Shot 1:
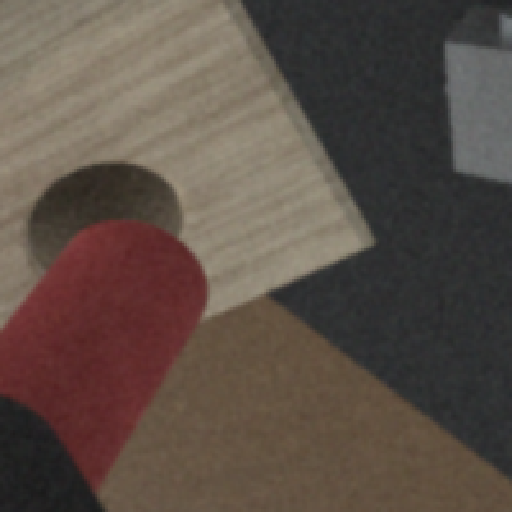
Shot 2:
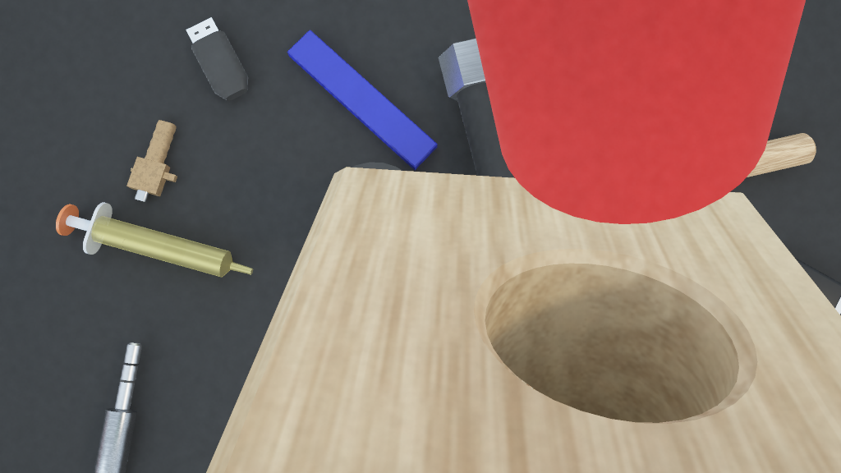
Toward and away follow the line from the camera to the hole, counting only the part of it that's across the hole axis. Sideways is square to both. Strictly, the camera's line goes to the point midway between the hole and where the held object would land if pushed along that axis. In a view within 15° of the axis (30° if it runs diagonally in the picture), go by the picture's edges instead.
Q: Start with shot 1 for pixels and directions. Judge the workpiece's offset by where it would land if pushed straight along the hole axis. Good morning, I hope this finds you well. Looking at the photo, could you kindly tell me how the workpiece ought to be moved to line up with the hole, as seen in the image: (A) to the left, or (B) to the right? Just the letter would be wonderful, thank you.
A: A
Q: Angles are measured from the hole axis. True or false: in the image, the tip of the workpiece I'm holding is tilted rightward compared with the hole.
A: True
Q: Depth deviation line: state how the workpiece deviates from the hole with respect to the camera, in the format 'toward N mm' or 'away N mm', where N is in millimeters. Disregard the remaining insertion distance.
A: toward 2 mm
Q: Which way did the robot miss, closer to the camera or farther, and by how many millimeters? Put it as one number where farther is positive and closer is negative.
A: -2 mm
